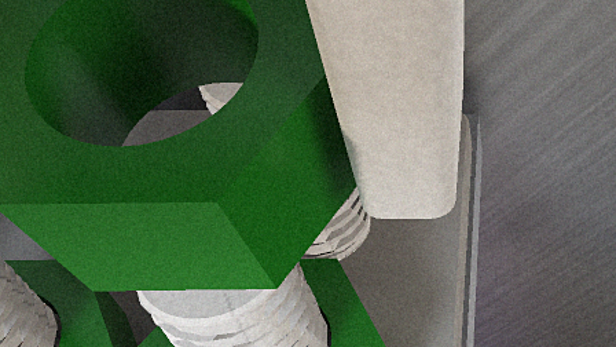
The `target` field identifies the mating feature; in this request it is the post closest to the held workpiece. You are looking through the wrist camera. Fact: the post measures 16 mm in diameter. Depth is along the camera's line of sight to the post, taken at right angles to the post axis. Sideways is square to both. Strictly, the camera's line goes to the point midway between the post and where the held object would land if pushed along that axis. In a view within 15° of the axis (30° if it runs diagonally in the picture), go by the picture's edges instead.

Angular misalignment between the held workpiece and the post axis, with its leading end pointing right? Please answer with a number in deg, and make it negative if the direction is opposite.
4.8

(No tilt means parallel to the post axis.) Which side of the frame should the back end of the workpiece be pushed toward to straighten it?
Right

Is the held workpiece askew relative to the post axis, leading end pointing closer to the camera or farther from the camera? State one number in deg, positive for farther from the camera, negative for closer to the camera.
6.4

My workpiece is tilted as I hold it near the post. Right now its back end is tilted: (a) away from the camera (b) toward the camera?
b

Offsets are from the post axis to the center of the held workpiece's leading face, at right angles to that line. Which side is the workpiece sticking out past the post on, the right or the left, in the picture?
right

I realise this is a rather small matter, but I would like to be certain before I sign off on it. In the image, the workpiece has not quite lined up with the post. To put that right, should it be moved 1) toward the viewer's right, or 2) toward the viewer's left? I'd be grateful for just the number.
2

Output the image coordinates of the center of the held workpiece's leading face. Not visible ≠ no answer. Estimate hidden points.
(212,158)

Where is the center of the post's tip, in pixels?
(210,257)

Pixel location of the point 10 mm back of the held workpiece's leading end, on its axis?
(163,83)

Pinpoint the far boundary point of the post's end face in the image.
(186,210)

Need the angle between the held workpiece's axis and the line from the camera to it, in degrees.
40.1°

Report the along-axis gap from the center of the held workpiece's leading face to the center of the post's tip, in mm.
14.7 mm

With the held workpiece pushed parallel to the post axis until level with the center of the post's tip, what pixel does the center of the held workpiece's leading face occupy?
(260,256)

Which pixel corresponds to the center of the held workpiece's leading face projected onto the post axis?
(154,159)
